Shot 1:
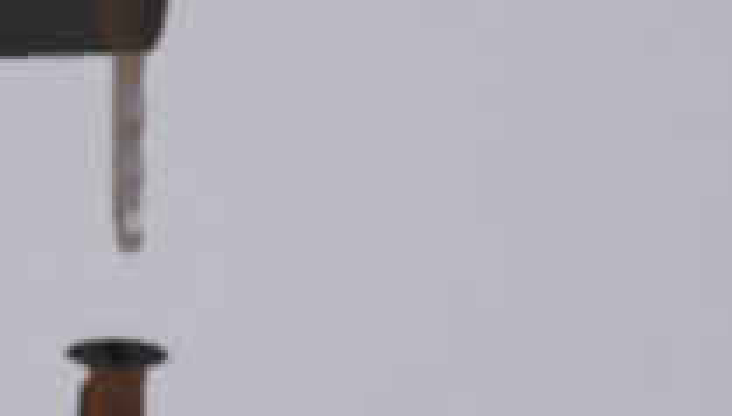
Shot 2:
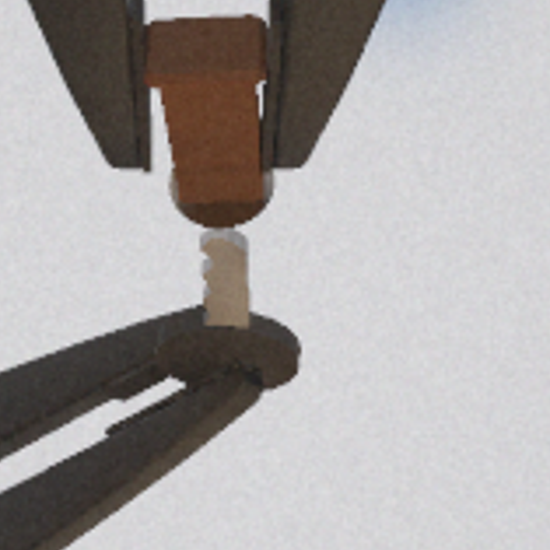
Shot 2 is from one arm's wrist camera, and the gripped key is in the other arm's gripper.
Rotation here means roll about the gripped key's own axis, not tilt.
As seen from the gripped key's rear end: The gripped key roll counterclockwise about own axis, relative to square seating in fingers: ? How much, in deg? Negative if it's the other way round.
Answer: 16
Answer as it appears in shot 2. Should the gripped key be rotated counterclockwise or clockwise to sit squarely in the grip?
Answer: Counterclockwise
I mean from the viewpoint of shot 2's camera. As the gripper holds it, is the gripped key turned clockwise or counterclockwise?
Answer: Clockwise
